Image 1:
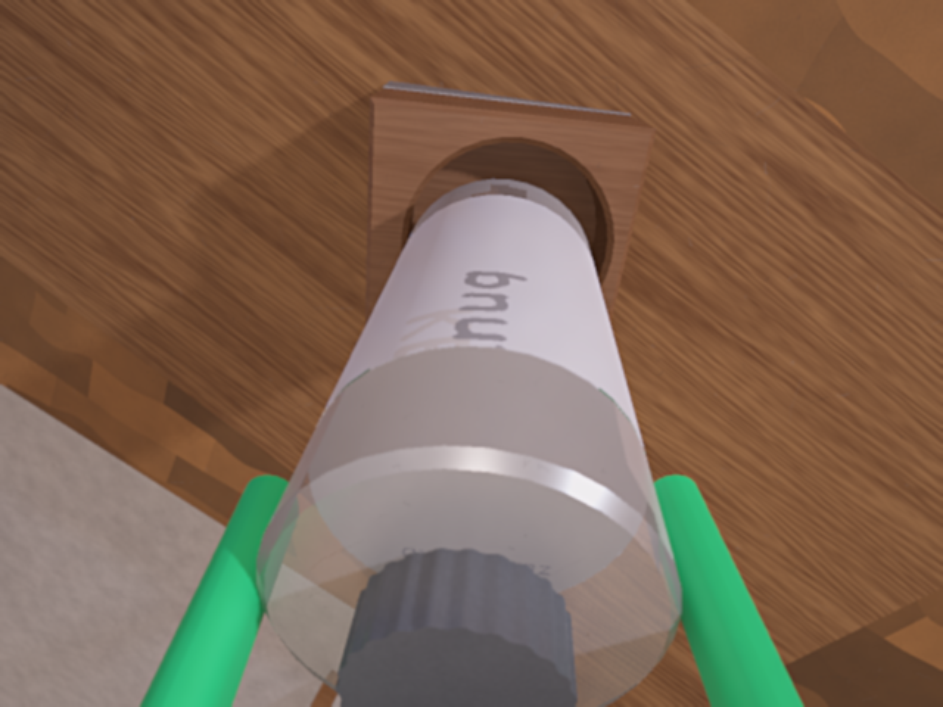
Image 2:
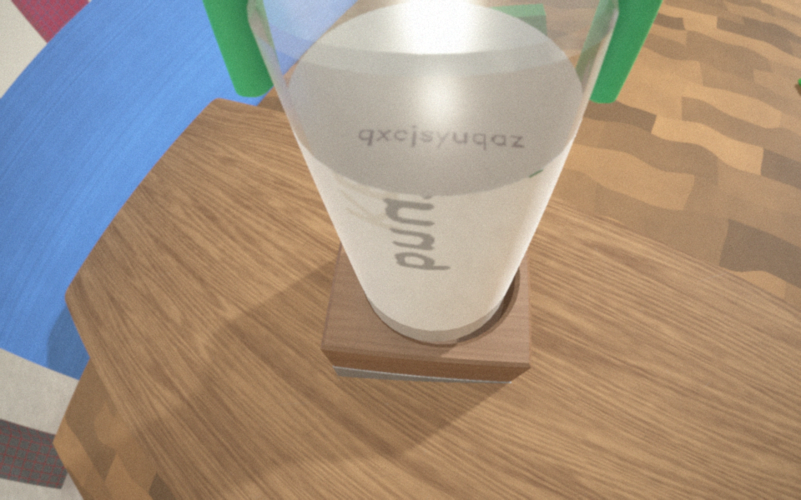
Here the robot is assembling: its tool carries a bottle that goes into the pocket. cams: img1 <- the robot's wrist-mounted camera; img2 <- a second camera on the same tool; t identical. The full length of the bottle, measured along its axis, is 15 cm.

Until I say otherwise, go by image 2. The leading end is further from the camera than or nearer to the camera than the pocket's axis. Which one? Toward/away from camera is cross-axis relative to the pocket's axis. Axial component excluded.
nearer

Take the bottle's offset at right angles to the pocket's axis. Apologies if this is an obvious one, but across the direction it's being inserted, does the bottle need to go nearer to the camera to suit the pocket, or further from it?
further

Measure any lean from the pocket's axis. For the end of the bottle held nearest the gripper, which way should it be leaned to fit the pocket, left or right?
right

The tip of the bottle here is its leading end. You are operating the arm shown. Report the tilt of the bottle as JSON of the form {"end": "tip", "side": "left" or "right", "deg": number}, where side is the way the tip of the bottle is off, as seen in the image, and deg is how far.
{"end": "tip", "side": "right", "deg": 3.7}

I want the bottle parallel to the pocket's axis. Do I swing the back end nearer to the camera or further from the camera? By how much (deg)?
3.1° further

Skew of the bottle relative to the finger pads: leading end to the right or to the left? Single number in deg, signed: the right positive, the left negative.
4.3

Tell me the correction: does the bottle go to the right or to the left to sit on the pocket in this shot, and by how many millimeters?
To the right, 2.6 millimeters

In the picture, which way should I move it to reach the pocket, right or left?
right
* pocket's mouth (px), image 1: (507, 248)
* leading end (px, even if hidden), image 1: (497, 270)
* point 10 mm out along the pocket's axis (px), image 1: (509, 257)
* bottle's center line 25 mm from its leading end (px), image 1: (494, 301)
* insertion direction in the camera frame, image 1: [0.00, -0.47, 0.88]
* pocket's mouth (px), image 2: (441, 268)
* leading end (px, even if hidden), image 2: (435, 271)
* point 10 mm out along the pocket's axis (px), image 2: (443, 259)
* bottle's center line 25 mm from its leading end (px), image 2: (435, 247)
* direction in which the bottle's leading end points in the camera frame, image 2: [0.08, 0.43, 0.90]
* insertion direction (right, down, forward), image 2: [0.00, 0.47, 0.88]
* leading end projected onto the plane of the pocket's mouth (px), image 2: (434, 279)
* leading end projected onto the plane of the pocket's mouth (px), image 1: (496, 262)

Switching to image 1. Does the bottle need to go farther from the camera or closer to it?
Closer to the camera, by 4.7 mm.

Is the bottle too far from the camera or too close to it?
Too far from the camera, by 4.7 mm.

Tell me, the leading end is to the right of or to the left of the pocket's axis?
left
